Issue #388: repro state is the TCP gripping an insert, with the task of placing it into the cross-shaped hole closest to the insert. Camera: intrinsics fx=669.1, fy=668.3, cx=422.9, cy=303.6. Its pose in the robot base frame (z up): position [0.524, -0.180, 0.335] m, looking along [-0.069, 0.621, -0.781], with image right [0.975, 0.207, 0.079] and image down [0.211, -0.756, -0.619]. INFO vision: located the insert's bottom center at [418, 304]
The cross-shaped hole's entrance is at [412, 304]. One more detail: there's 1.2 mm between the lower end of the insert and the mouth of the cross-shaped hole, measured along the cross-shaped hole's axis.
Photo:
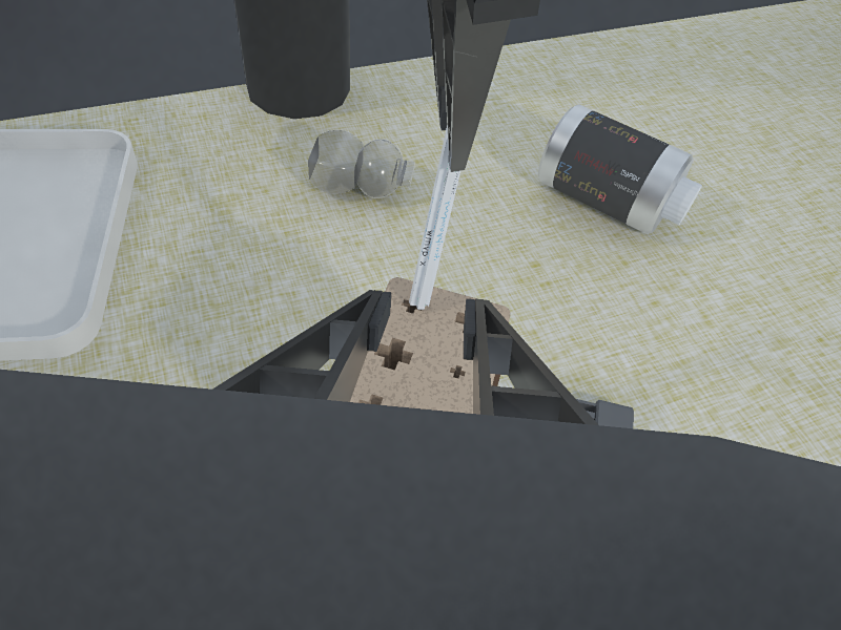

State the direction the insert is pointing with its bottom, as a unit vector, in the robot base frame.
[-0.05, -0.34, -0.94]
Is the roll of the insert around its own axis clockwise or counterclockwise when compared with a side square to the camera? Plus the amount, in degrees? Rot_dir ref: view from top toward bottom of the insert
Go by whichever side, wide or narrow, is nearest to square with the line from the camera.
counterclockwise, 20 deg
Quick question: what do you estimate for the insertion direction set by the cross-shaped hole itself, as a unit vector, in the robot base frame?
[0.00, 0.00, -1.00]
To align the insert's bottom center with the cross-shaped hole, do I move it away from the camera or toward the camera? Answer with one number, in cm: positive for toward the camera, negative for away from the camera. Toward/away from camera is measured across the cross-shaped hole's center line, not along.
-0.07
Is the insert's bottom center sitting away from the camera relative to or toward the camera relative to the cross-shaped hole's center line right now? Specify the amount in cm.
toward, 0.07 cm
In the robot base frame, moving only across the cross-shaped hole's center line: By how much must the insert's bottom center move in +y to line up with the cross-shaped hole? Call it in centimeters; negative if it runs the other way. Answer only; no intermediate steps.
0.03
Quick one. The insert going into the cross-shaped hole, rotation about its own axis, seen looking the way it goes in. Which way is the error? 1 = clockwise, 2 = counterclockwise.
2
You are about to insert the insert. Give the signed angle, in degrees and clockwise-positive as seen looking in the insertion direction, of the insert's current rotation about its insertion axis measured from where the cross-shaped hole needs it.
-26°
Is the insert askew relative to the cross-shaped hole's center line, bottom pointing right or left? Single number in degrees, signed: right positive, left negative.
-5
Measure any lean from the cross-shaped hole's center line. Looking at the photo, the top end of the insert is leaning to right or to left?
right
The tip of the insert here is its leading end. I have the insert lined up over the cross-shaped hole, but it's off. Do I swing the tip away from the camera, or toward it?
Away from the camera.
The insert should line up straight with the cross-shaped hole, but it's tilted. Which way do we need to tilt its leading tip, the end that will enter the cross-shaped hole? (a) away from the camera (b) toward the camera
a
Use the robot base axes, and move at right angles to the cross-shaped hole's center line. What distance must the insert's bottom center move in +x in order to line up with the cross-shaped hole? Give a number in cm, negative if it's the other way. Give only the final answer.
-0.25
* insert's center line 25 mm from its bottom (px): [431, 249]
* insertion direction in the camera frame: [-0.08, 0.62, 0.78]
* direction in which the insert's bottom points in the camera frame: [-0.19, 0.83, 0.53]
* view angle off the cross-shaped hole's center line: 38 deg
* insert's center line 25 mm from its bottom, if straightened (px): [423, 262]
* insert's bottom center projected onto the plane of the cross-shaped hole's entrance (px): [418, 306]
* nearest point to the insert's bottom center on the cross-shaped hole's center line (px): [412, 302]
